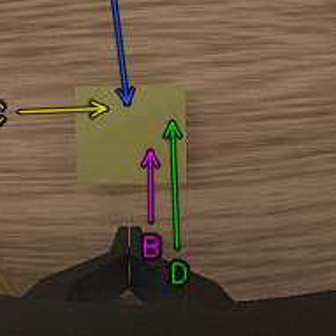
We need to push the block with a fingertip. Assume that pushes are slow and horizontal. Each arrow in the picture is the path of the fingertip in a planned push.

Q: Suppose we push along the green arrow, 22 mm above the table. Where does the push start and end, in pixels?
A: From (177, 248) to (172, 122)

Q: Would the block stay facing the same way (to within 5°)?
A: No.
